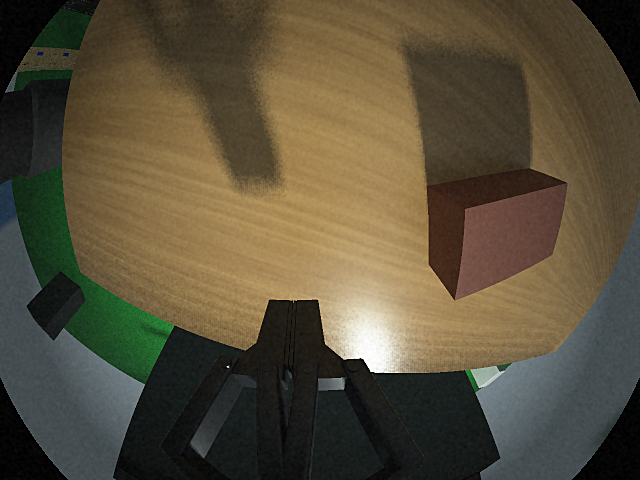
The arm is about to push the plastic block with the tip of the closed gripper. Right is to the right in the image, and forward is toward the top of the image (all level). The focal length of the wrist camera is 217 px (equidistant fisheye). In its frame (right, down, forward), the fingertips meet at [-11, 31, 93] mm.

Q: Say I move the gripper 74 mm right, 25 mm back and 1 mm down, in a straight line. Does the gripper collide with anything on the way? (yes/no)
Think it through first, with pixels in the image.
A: Path of the gripper's tip: [294, 309] to [428, 330]
Height above the table: 27 mm to 26 mm
Nothing is in the way.
Answer: no
